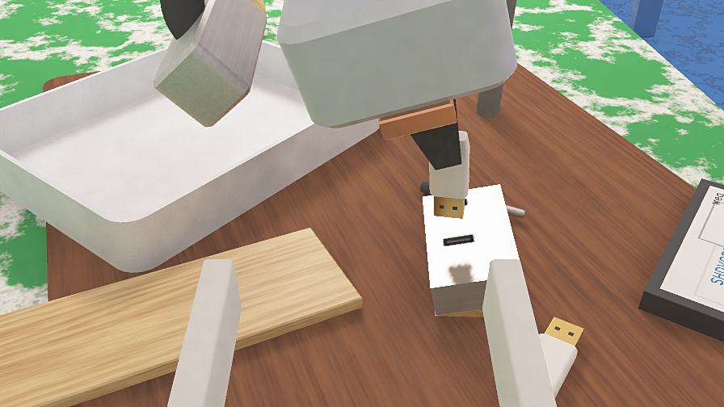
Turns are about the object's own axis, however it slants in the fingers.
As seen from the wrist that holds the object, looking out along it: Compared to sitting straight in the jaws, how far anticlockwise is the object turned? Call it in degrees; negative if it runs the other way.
-14
